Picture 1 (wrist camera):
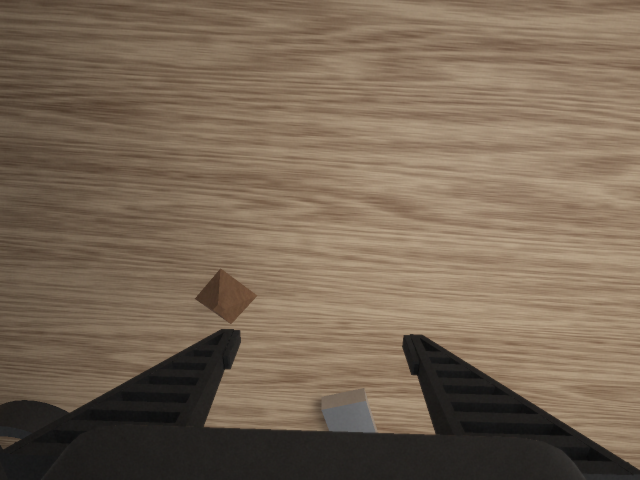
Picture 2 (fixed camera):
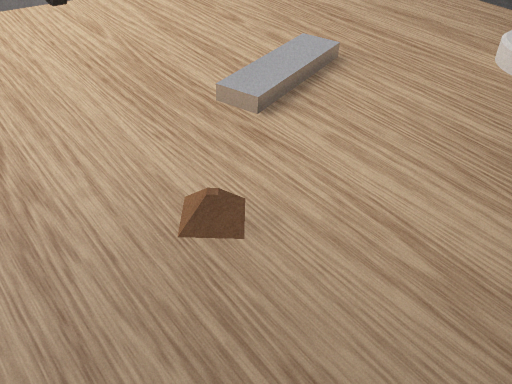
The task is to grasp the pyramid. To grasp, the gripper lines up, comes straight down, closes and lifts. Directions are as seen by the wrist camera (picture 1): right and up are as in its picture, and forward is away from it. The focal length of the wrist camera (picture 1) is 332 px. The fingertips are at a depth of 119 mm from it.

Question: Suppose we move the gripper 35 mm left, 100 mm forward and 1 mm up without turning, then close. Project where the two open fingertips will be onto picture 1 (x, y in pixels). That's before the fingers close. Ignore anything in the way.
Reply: (223, 290) and (311, 293)

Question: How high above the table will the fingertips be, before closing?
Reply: 9 mm

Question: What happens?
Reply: A finger hits the pyramid on the way in.

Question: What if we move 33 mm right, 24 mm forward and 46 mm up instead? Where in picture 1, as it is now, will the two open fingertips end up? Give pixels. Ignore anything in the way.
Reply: (331, 213) and (465, 217)

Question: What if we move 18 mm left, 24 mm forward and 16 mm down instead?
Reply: (213, 356) and (347, 360)

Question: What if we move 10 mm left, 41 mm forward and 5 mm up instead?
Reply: (240, 301) and (360, 304)

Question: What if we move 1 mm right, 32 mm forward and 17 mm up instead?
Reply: (259, 278) and (386, 281)

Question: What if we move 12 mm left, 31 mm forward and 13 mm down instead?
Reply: (231, 344) and (359, 348)

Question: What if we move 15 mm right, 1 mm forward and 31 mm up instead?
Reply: (283, 250) and (443, 254)

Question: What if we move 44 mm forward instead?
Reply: (262, 309) and (380, 313)

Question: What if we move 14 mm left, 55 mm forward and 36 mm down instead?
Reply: (238, 374) and (348, 377)
